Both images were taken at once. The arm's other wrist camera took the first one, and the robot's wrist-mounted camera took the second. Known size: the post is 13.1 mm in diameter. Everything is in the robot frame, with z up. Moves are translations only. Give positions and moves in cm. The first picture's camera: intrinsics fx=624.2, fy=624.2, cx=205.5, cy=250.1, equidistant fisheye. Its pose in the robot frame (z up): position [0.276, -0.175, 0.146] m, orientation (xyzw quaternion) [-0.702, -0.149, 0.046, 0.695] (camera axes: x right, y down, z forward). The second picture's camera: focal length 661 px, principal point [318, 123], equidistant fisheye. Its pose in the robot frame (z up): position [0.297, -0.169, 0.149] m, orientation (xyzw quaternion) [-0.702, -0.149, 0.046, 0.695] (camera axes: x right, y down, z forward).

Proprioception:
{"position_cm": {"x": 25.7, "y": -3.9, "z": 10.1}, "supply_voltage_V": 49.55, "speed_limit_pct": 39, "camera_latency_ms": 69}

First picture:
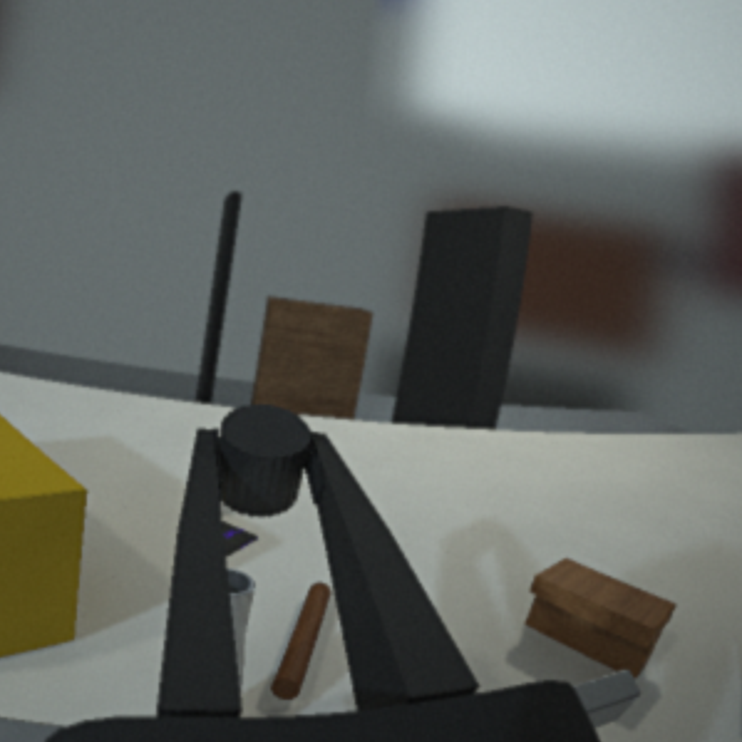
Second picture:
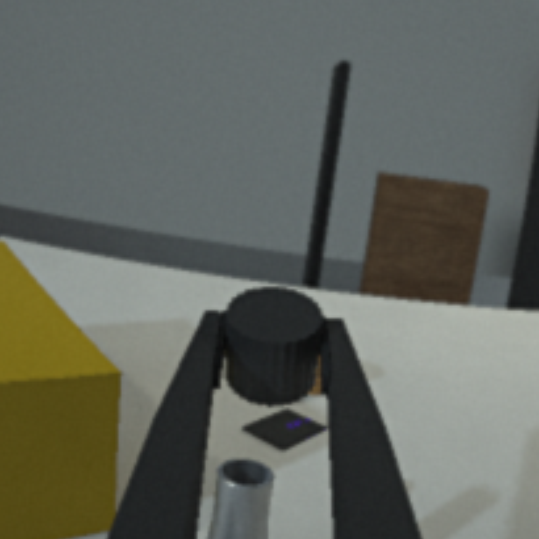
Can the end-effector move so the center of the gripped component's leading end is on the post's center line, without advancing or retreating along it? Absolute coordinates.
{"x": 25.5, "y": -4.2, "z": 10.1}
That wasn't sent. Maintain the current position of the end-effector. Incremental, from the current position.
{"x": 0.0, "y": 0.0, "z": 0.0}
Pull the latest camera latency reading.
69 ms
